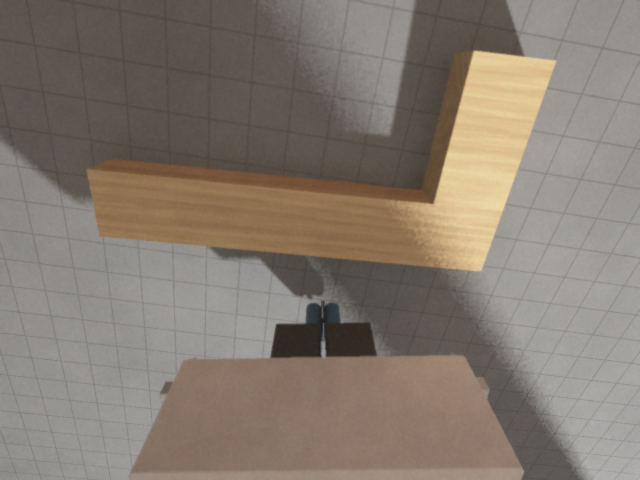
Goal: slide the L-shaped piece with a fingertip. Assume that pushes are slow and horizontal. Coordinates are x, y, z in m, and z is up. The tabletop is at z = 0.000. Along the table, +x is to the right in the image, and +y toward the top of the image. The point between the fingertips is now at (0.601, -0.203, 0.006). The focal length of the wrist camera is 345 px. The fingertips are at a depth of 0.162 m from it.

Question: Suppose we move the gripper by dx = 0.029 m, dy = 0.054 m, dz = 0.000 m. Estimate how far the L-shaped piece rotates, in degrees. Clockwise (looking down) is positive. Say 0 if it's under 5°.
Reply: -17

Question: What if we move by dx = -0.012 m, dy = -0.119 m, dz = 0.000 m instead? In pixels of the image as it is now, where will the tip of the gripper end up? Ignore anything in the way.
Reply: (302, 466)

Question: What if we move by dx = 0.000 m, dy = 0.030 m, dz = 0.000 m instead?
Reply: (323, 254)

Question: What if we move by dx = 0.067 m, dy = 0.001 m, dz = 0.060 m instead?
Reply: (538, 426)
